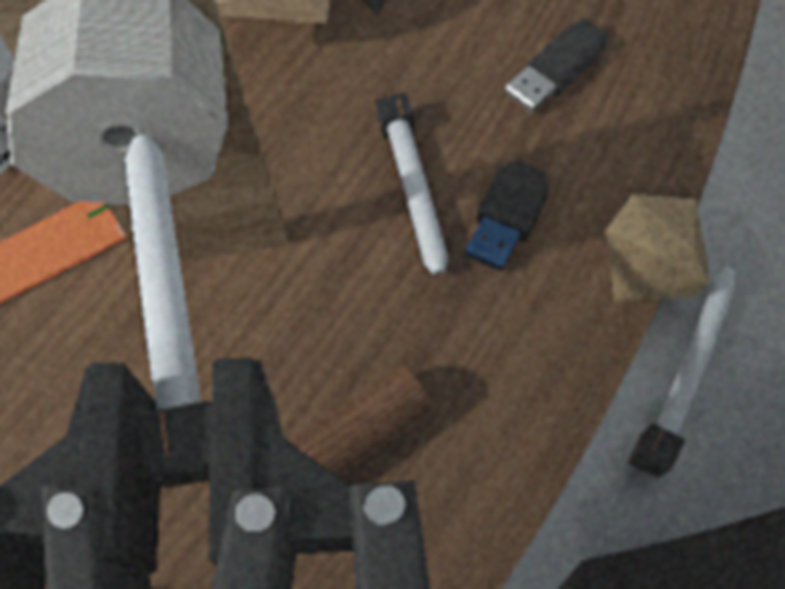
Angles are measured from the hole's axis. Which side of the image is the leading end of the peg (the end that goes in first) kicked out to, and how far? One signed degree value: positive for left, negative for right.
6°
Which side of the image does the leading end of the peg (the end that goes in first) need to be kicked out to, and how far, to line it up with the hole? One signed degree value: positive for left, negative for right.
-6°
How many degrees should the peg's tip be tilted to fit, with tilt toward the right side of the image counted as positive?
6°
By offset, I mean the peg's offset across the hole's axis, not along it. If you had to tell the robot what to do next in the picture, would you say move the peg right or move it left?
I'd say move it left.
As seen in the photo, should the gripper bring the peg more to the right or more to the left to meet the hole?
It should bring it more to the left.
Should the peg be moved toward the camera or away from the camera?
away from the camera
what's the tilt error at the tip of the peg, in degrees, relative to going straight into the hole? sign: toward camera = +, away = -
-2°
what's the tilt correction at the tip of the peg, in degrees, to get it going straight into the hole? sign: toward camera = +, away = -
+2°
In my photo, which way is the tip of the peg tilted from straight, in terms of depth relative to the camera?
Away from the camera
